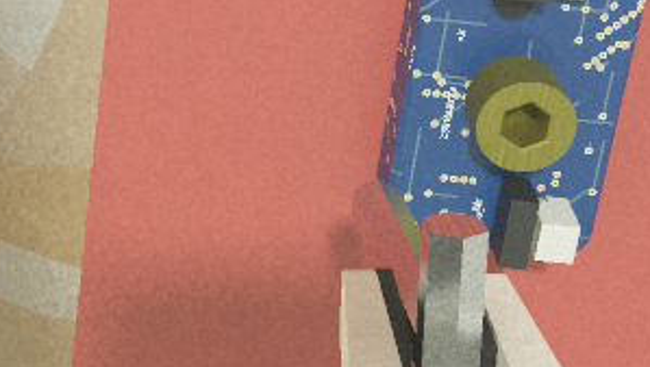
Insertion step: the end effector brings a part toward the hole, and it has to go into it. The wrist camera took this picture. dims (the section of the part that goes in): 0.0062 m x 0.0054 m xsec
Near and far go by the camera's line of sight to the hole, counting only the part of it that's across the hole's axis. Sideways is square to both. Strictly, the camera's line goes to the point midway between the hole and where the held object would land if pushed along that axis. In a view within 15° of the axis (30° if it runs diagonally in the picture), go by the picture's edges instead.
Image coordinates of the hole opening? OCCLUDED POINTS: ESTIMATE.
(526, 127)
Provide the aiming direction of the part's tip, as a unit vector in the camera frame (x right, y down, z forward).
[-0.03, -0.21, 0.98]
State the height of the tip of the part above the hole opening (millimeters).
29.0
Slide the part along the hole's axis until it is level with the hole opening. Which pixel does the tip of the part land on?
(349, 92)
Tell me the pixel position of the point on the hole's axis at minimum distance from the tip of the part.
(578, 240)
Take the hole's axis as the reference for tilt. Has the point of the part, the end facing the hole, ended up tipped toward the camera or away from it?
Away from it
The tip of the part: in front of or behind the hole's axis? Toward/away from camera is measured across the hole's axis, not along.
in front
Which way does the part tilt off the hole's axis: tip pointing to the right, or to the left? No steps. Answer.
left
